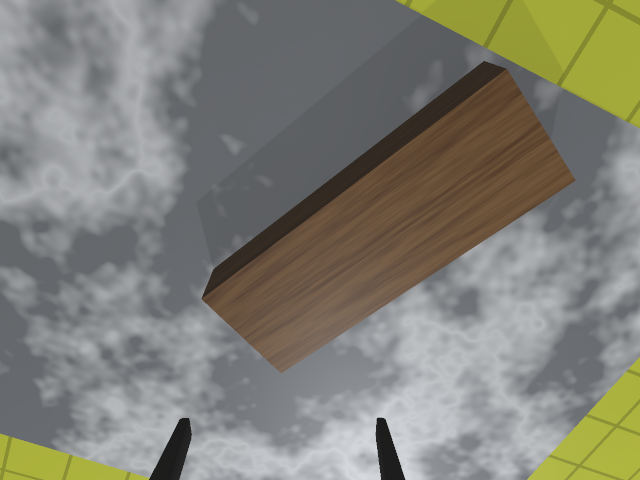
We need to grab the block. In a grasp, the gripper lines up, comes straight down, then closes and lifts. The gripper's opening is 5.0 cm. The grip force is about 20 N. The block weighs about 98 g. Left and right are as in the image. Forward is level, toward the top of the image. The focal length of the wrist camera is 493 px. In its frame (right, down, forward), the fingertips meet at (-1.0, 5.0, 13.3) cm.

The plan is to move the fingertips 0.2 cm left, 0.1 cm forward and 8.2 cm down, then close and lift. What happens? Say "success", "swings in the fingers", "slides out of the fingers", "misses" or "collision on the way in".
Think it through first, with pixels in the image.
Open fingertips: (231, 273) and (351, 273)
Their height above the table: 1.1 cm
Way in: a finger hits the block at (353, 296).
Answer: collision on the way in
